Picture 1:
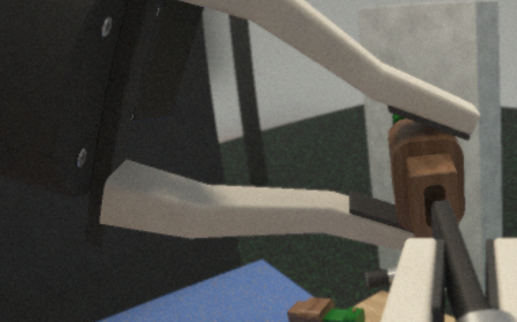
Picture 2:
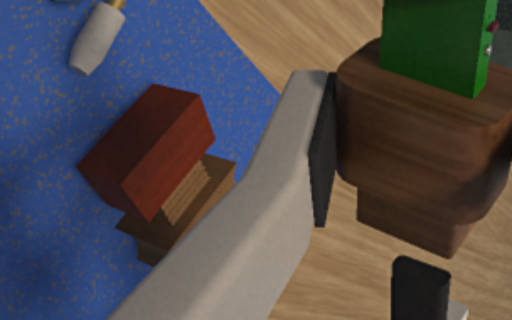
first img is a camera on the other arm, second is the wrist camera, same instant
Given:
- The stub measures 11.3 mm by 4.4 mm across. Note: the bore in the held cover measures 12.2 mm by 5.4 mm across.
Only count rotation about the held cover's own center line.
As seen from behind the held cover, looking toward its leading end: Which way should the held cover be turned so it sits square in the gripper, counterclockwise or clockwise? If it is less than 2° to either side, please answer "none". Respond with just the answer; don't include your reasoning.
Counterclockwise
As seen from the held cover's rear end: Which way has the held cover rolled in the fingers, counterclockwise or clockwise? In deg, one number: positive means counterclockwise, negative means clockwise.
-26
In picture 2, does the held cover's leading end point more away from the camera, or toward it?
Away
